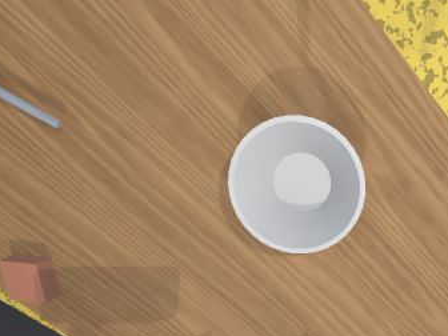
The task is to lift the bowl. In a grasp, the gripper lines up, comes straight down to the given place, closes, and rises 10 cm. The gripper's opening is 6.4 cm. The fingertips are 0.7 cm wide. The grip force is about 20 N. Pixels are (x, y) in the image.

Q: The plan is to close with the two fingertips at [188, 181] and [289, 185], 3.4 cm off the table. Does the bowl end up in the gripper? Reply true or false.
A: false
